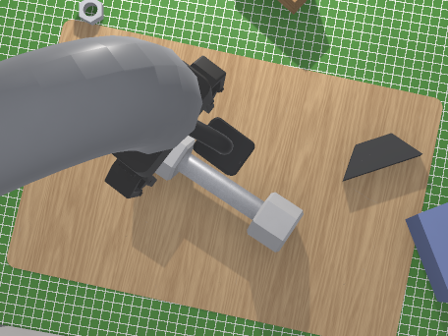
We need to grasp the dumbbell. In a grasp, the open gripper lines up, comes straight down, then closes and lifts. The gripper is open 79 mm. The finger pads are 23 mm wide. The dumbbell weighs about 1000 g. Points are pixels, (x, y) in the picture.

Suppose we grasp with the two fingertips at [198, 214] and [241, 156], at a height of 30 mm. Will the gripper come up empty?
Yes.
